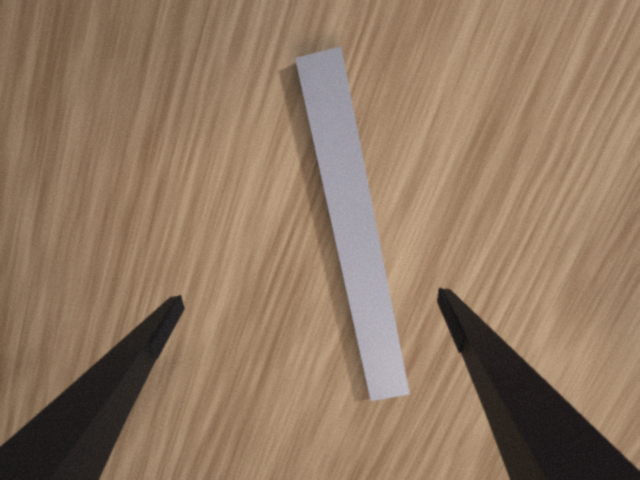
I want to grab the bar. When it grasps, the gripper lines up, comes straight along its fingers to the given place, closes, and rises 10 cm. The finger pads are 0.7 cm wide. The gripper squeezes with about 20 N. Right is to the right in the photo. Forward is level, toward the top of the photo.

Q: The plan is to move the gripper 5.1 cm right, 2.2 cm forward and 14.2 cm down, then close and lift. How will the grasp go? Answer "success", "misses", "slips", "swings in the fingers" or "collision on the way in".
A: success

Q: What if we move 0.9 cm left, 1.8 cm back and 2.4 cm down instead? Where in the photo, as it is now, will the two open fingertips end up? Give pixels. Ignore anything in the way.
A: (186, 319) and (401, 314)

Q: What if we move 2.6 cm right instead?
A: (246, 302) and (503, 295)
